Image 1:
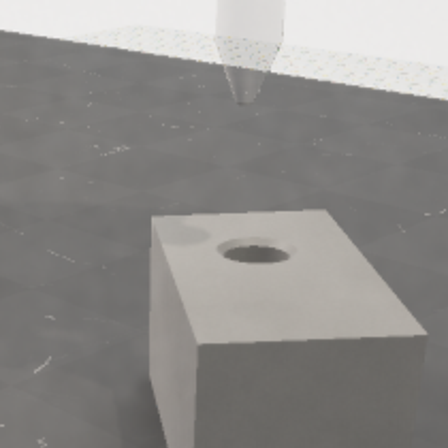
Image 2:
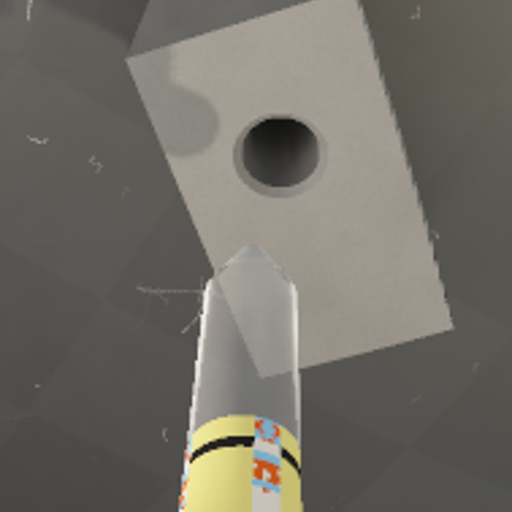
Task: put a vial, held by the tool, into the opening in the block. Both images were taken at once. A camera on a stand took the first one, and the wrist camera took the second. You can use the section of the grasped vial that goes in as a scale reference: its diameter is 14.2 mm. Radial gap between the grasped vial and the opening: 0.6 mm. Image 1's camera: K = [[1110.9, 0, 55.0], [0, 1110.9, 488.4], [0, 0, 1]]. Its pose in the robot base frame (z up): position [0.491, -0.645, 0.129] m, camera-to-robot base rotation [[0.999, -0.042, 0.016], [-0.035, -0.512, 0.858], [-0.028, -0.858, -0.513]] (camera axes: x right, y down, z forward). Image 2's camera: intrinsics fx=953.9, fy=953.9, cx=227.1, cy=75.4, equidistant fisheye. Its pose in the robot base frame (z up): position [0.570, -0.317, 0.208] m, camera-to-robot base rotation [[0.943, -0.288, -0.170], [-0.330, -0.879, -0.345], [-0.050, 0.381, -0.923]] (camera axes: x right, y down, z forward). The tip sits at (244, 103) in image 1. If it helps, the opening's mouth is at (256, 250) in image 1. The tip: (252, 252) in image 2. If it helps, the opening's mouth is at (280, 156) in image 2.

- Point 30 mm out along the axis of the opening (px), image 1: (265, 116)
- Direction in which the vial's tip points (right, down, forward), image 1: [0.03, 0.85, 0.52]
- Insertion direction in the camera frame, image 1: [0.03, 0.86, 0.51]
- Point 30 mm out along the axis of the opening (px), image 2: (280, 239)
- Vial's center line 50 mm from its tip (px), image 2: (242, 476)
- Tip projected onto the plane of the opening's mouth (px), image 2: (257, 161)
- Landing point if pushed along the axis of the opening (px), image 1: (236, 250)
